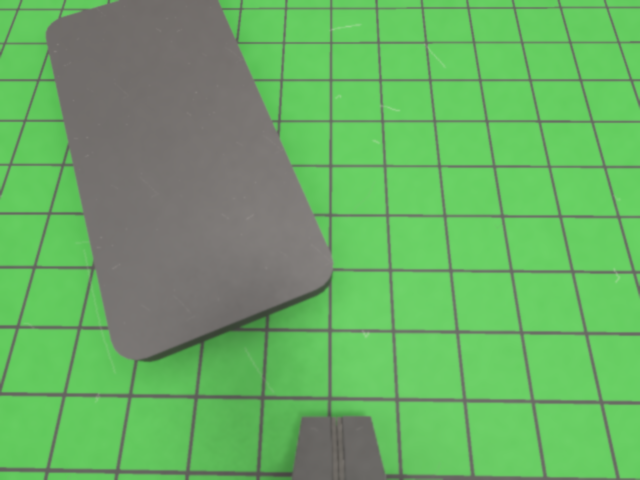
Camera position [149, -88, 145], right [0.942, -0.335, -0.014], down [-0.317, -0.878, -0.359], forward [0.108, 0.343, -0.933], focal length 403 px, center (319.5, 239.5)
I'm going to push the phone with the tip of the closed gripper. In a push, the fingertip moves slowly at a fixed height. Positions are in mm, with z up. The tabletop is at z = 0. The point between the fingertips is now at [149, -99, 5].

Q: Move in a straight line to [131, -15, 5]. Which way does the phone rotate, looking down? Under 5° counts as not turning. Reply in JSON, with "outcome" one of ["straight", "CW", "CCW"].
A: {"outcome": "straight"}

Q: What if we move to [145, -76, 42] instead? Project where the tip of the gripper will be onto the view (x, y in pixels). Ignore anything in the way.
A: [292, 350]

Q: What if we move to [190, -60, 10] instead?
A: [408, 269]
